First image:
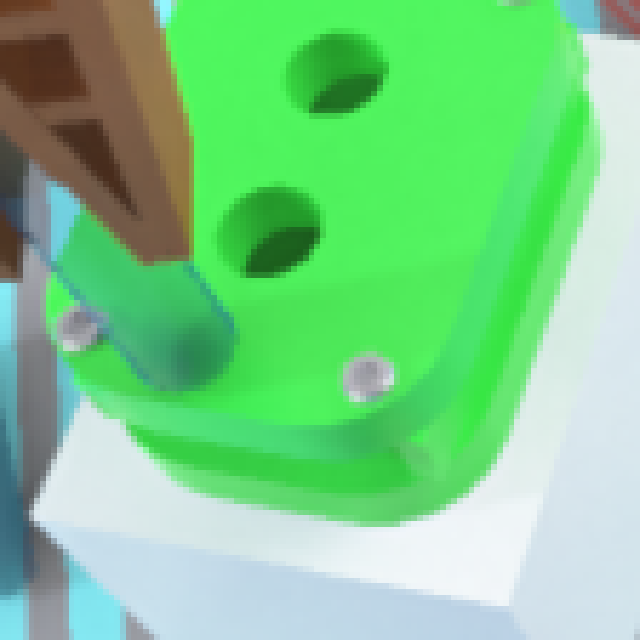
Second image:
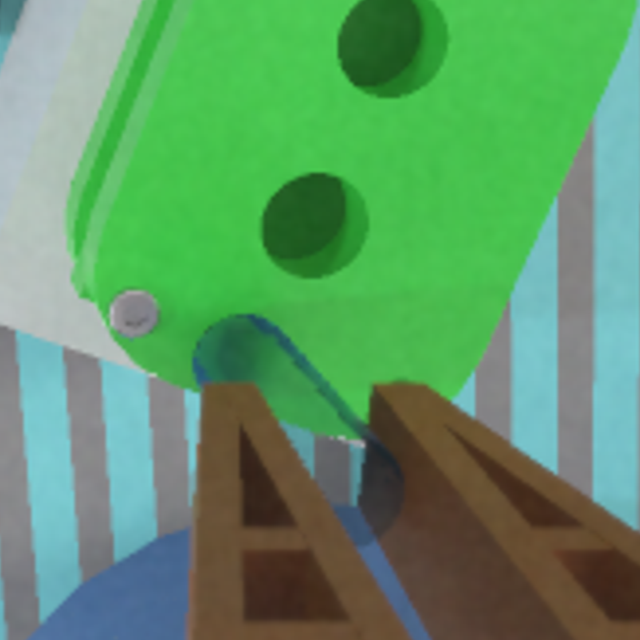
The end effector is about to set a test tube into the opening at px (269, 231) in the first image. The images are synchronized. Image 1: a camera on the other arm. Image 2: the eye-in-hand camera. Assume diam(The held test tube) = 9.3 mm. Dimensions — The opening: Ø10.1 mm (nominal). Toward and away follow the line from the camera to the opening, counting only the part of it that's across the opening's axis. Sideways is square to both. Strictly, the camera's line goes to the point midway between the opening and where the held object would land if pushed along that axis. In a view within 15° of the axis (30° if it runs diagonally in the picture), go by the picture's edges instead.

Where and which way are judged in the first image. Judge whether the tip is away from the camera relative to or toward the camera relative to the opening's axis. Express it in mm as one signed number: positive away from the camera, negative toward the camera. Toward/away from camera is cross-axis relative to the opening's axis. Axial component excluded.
-7.5
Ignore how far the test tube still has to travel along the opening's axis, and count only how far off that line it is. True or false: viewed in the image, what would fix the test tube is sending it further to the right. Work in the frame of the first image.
True
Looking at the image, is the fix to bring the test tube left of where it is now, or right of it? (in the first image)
The fix is to bring it right.
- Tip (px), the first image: (188, 350)
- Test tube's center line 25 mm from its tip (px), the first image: (80, 209)
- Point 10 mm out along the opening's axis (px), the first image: (234, 175)
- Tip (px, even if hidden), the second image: (240, 359)
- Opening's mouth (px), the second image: (314, 226)
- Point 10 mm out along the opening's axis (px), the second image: (344, 250)
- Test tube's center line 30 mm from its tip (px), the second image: (325, 471)
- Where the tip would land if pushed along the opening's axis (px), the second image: (236, 354)
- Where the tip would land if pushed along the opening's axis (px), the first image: (193, 357)
